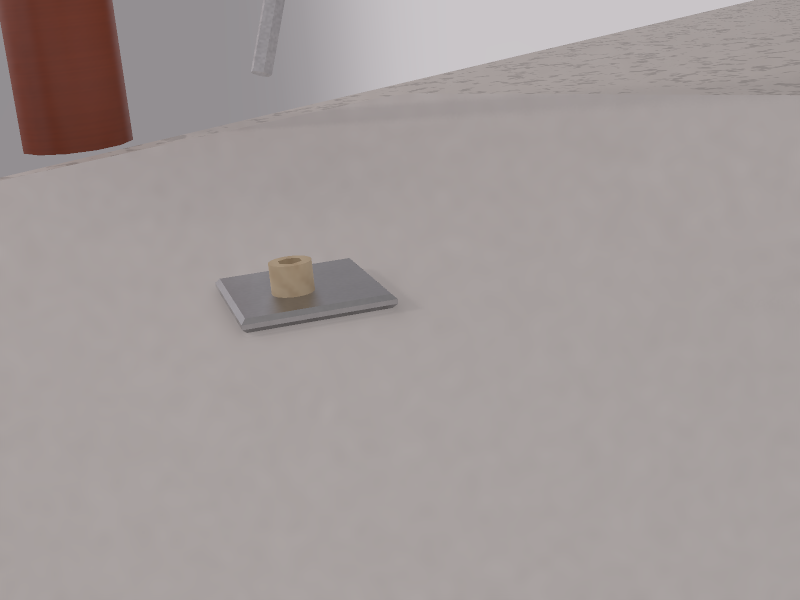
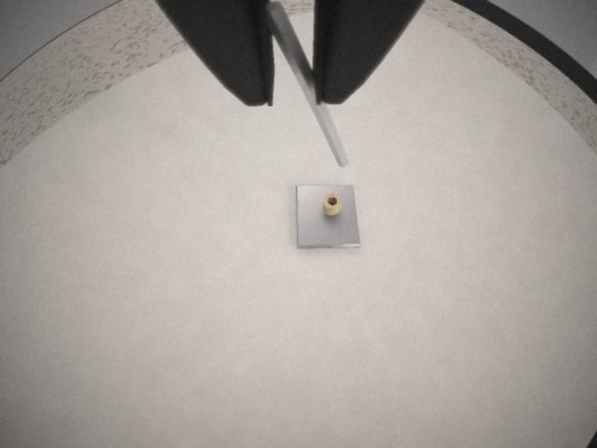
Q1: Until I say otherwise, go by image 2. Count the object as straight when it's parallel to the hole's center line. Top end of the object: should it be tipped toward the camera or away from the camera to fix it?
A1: away
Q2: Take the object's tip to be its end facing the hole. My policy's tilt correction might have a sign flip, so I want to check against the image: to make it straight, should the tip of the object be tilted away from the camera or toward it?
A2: The tip should be tilted toward the camera.
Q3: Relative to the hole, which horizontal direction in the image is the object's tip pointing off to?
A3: Right
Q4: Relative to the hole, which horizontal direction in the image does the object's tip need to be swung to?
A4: Left
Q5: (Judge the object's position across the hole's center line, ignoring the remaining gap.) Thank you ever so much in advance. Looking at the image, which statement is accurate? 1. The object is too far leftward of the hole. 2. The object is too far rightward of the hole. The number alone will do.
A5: 2
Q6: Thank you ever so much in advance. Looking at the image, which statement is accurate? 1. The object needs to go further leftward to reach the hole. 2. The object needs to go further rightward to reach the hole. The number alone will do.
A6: 1
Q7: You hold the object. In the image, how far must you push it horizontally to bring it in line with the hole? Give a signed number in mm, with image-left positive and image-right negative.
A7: +1.5 mm
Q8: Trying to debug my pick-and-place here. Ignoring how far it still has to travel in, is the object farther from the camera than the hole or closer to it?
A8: Closer
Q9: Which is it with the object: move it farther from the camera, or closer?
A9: Move it farther from the camera, 5.2 mm.
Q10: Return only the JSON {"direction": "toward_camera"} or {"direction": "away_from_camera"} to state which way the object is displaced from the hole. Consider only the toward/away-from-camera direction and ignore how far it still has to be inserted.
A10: {"direction": "toward_camera"}
